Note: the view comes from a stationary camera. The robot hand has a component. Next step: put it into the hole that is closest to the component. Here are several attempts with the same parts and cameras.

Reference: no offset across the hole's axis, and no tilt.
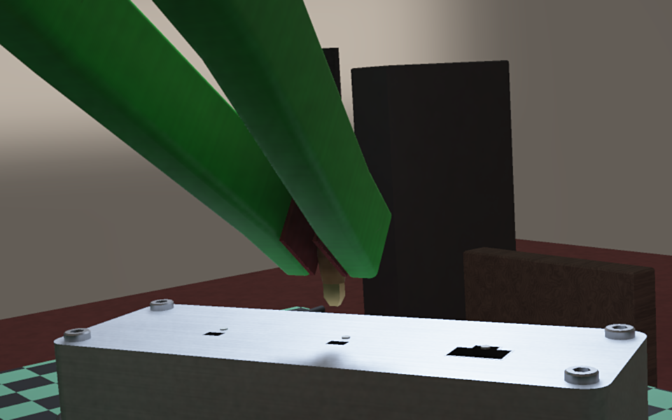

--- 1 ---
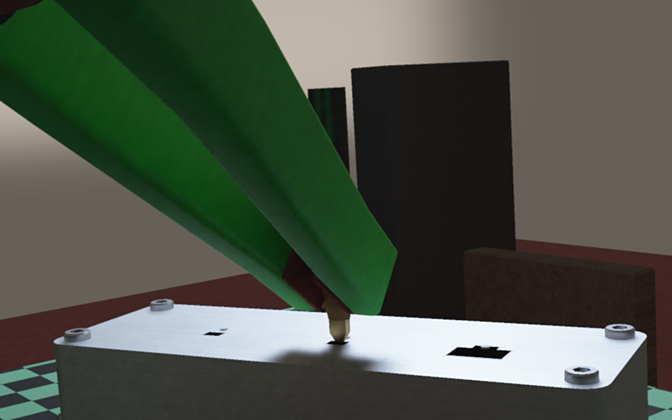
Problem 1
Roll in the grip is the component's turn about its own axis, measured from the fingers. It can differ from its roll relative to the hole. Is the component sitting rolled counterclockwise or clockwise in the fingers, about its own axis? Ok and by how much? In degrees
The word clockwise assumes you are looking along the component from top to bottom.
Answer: Counterclockwise, 9°
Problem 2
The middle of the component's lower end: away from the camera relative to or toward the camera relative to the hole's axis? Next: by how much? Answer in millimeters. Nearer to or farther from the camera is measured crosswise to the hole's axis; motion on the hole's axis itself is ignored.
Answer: Away, 1 mm
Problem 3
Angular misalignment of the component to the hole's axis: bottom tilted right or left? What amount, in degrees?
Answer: 0°
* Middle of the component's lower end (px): (340, 341)
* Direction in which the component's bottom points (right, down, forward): [0.05, 0.99, 0.13]
